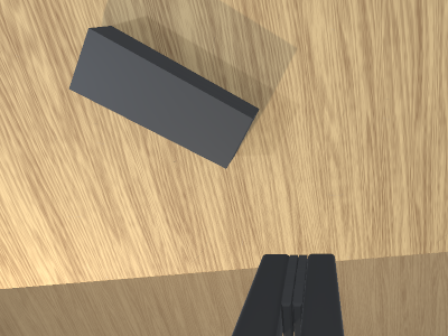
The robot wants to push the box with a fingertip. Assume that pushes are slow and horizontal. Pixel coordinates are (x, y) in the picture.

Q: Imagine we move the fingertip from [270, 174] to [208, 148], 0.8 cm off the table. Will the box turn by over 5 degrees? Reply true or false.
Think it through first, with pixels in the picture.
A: In the picture, it goes mostly left.
The center of mass is at [170, 99].
The push's line passes below the center of mass.
Pushing left, below the center of mass, turns it clockwise.
Answer: true
